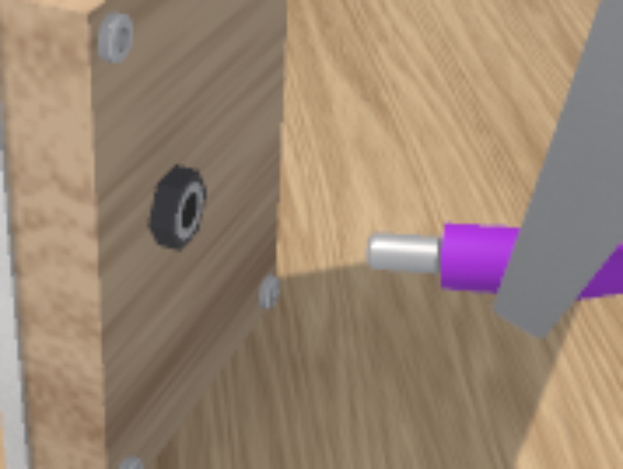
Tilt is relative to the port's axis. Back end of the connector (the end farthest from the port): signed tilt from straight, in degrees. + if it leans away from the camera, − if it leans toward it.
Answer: 5°

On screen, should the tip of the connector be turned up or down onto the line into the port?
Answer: up

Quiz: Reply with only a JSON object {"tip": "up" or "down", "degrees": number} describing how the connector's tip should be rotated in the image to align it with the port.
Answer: {"tip": "up", "degrees": 10}

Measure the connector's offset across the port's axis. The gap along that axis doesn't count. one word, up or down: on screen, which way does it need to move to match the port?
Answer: down
